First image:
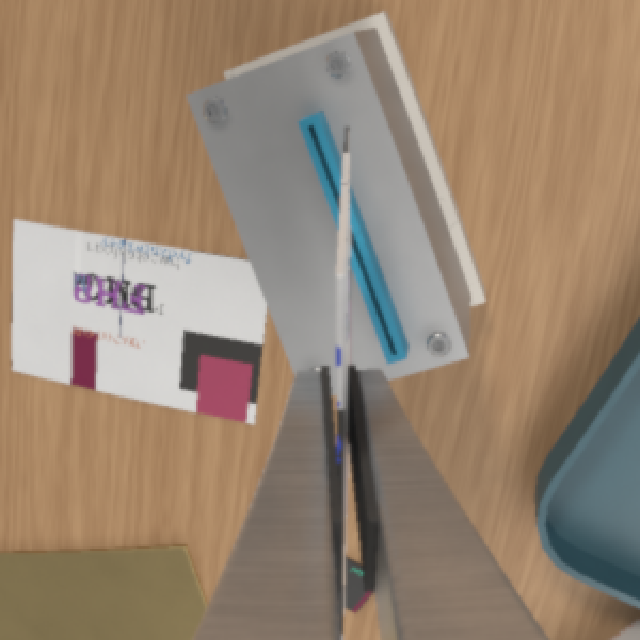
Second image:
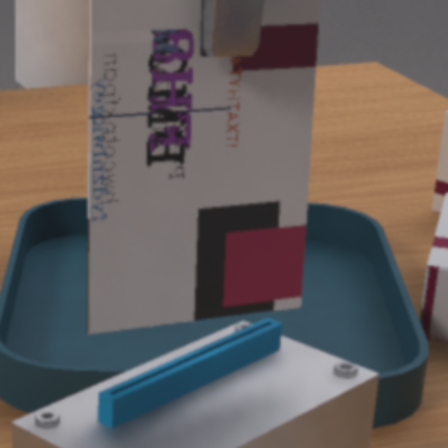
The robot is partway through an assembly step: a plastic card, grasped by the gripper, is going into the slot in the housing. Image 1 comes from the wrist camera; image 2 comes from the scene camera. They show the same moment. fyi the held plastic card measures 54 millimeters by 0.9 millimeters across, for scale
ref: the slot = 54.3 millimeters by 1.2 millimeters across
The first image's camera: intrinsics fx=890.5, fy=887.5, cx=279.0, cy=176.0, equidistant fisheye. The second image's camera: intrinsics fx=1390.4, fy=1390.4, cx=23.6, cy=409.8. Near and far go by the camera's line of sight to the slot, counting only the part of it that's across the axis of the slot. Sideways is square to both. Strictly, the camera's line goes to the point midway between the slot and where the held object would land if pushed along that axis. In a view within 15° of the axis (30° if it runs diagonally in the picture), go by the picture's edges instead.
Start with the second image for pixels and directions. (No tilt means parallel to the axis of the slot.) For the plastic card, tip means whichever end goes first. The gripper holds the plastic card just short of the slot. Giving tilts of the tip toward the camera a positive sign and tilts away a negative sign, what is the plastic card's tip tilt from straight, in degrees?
+8°
